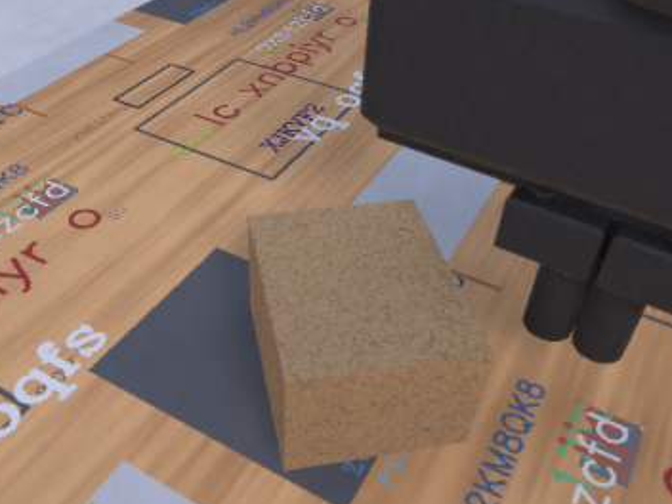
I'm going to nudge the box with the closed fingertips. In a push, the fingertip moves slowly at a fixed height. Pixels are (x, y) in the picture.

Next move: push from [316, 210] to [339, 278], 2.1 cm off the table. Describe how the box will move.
It slides along with almost no turn.
